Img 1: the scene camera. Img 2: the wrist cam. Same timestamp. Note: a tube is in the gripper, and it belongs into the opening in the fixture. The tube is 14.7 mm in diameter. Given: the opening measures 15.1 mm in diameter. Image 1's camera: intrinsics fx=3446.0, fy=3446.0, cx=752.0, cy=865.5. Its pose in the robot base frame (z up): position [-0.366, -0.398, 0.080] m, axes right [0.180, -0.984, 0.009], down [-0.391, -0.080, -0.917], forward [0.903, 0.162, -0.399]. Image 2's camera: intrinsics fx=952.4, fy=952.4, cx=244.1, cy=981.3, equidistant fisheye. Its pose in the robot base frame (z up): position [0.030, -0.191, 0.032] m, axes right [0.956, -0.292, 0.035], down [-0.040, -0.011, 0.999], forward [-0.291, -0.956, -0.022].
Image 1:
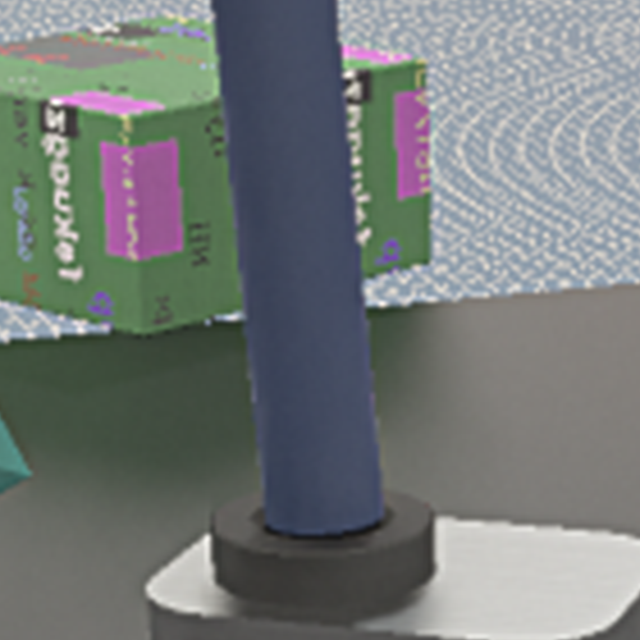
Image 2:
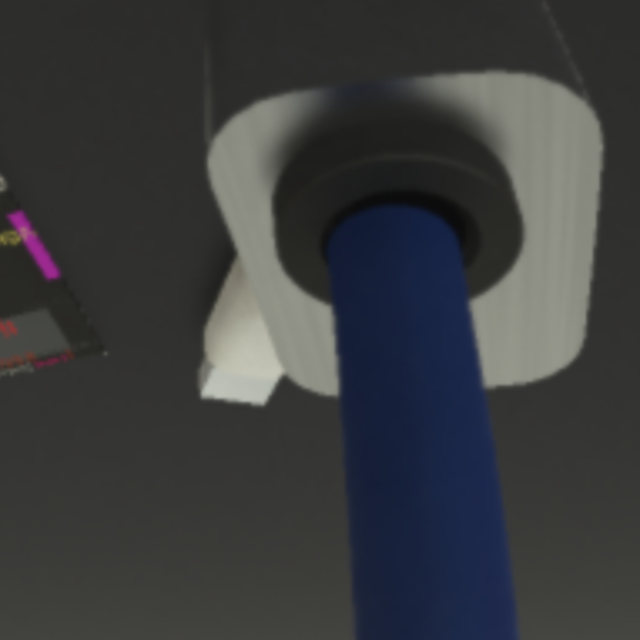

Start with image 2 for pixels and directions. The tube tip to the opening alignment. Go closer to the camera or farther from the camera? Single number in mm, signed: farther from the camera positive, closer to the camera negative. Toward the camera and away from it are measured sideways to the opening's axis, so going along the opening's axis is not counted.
-0.6
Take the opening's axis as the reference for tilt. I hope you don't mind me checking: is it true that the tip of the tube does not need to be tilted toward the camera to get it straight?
No
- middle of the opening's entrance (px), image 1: (322,517)
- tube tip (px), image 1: (324,515)
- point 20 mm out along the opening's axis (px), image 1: (316,359)
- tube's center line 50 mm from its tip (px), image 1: (284,108)
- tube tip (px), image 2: (393,252)
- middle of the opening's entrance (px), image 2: (400,244)
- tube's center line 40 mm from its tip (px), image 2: (428,539)
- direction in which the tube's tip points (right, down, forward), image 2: [-0.01, -1.00, 0.07]
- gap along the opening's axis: 0.5 mm
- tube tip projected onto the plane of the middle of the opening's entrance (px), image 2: (392,249)
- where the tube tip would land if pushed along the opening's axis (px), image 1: (324,519)
